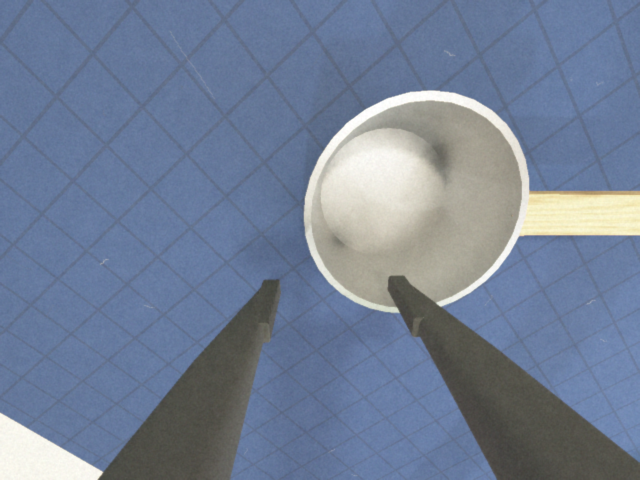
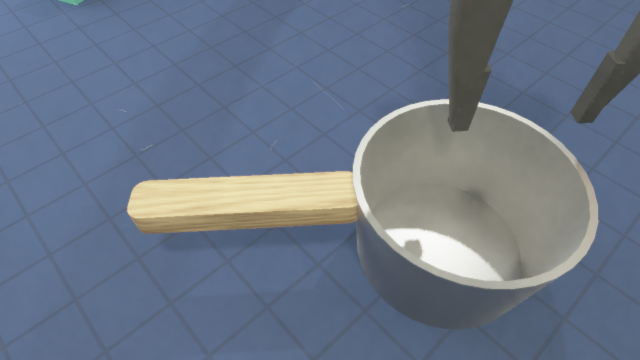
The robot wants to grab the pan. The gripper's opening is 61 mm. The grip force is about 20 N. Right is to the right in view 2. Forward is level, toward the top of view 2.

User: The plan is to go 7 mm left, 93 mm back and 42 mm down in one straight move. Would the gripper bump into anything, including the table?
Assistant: Yes
